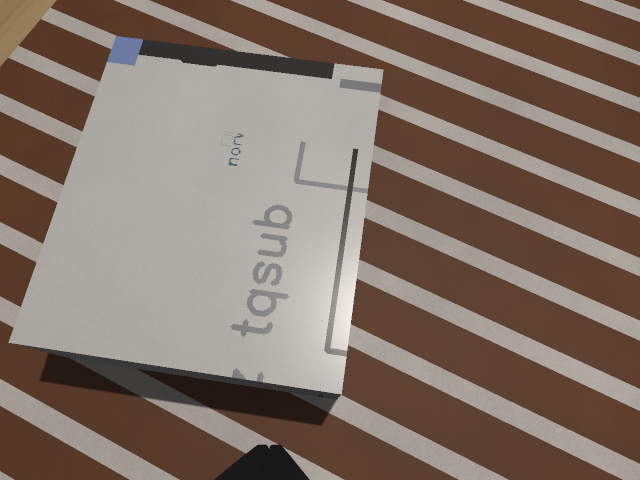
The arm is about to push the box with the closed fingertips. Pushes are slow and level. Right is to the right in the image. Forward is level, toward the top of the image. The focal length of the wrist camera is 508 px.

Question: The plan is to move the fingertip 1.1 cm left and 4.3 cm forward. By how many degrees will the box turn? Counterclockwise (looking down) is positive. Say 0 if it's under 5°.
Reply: 0

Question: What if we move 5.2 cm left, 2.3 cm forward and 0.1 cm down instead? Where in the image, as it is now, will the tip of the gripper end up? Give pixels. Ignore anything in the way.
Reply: [92, 367]
